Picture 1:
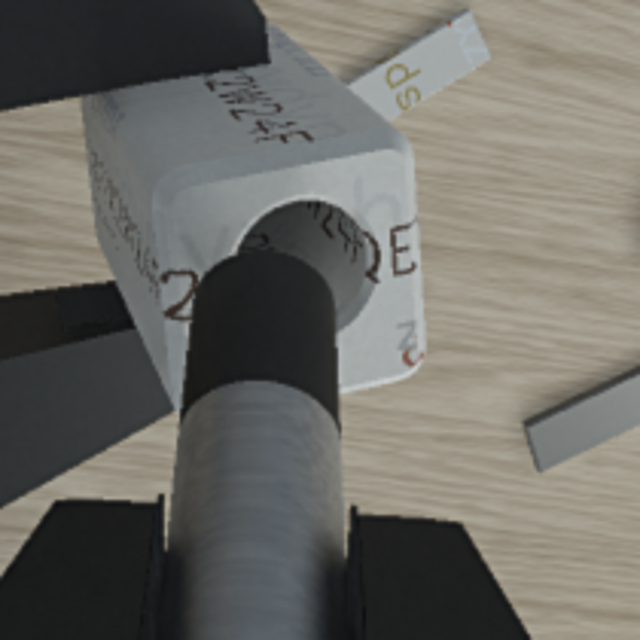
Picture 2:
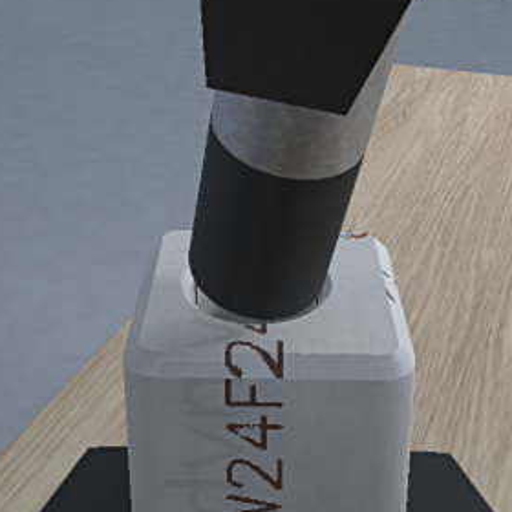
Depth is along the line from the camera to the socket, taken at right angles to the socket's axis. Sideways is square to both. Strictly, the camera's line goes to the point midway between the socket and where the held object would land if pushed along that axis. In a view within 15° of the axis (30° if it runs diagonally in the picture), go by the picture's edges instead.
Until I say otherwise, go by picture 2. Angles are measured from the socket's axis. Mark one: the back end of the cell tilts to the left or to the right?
right
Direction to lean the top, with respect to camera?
Away from the camera.
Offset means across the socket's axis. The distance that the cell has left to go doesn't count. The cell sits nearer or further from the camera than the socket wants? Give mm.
Nearer, 6.1 mm.
